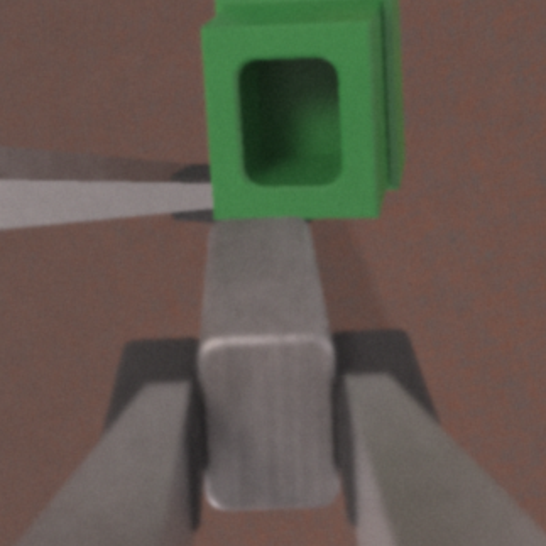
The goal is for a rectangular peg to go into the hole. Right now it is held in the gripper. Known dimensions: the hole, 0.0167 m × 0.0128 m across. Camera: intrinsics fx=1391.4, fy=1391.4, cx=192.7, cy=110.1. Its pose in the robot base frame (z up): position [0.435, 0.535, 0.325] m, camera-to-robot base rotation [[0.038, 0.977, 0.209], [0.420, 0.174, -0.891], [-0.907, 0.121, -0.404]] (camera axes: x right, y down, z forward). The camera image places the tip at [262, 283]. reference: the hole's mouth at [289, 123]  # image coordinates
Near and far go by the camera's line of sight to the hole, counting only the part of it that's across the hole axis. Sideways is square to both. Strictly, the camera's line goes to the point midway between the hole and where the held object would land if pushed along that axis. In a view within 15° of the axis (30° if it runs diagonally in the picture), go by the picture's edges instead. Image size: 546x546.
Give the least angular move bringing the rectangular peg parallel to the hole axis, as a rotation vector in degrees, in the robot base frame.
[9, 1, -2]
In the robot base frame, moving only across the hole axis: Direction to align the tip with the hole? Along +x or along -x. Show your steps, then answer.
Move right ≈ -5.6 mm, along [0.46, 0.52, -0.72]
Move farther from the camera ≈ -10.3 mm, along [0.89, -0.27, 0.37]
x: -5.6 × 0.46 + -10.3 × 0.89 = -11.7 mm
So: -x
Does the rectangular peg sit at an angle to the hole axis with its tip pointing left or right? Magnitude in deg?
left, 7 degrees
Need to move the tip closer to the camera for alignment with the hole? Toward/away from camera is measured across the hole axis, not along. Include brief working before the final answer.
Tip at [262, 283], hole at [289, 123]
Gap along the axis ≈ 27.5 mm
Pushed straight in, it lands at [293, 212]
Its miss has a component of 77.3 px farther from the camera
Scale that way ≈ 7.49 px/mm
Offset = 77.3 / 7.49 = 10.3 mm
So: yes
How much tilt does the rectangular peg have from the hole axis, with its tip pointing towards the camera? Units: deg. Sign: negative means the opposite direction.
-6
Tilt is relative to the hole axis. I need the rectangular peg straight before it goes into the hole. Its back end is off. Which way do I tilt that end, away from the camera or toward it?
Away from the camera.
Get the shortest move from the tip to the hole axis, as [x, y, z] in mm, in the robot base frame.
[-11.7, -0.1, 0.2]
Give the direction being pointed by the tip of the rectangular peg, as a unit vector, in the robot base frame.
[0.04, -0.89, -0.45]
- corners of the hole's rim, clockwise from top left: [235, 60], [336, 57], [343, 186], [244, 188]
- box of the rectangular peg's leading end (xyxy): [212, 218, 311, 346]
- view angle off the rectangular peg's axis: 17 degrees
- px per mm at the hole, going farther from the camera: 7.6
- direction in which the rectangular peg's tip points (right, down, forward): [0.03, -0.17, 0.98]
